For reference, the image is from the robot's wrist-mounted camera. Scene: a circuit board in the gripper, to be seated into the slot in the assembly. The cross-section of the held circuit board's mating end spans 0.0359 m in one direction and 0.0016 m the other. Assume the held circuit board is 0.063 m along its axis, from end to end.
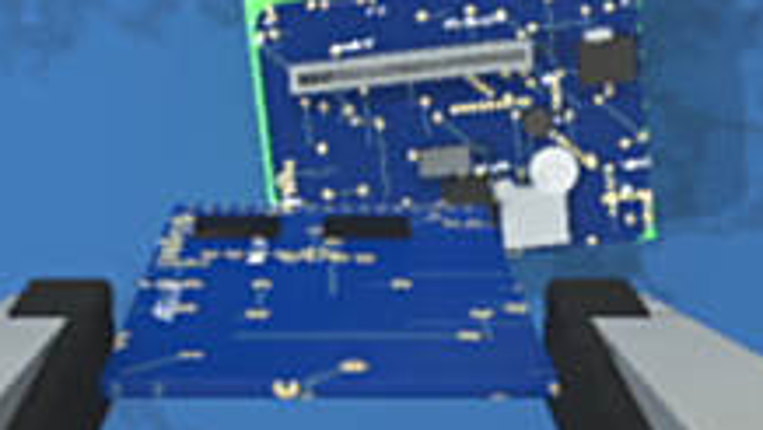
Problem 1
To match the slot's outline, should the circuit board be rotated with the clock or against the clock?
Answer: against
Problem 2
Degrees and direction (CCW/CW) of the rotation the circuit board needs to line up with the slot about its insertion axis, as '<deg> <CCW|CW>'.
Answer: 7 CCW
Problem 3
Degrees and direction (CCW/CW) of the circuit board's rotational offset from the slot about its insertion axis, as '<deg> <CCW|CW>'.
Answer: 7 CW
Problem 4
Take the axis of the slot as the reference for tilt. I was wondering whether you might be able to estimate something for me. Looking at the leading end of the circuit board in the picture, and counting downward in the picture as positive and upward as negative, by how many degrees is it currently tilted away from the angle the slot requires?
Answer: -3°
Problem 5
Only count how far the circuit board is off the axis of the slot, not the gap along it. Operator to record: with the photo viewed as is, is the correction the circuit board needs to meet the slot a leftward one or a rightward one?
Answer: Rightward
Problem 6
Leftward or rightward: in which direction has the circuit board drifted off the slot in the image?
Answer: Leftward
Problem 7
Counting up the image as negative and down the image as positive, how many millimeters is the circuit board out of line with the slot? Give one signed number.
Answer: +10.9 mm
